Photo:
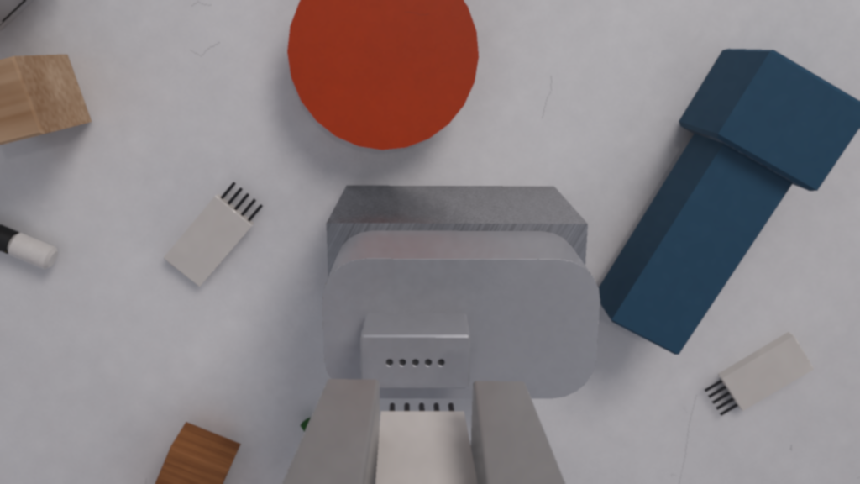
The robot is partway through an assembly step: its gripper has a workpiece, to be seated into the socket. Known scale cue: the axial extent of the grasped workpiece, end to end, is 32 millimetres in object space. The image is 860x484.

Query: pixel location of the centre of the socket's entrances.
(415, 362)
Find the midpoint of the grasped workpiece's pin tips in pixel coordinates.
(421, 405)
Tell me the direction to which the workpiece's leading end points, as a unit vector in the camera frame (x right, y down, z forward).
[-0.03, -0.19, 0.98]
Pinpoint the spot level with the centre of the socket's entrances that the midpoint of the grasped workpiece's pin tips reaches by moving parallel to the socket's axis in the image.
(421, 362)
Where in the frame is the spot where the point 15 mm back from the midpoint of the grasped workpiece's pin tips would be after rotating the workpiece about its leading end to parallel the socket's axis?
(421, 450)
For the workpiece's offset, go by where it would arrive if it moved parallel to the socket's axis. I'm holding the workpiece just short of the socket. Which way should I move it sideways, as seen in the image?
Left.
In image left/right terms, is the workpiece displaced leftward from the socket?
No
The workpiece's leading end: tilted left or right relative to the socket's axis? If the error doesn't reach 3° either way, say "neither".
neither
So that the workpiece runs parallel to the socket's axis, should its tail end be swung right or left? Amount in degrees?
1° left
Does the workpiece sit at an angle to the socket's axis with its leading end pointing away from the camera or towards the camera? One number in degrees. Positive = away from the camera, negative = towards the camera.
4
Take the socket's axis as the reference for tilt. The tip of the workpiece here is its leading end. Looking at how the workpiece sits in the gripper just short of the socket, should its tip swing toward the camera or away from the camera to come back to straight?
Its tip should swing 4° toward the camera.
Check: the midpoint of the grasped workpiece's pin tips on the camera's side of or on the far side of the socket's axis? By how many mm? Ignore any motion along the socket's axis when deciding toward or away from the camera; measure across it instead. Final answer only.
0.1 mm to the camera's side
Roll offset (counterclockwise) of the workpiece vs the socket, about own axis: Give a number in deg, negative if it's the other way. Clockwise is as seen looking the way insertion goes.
-1
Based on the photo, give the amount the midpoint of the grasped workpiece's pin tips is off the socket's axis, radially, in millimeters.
1.3
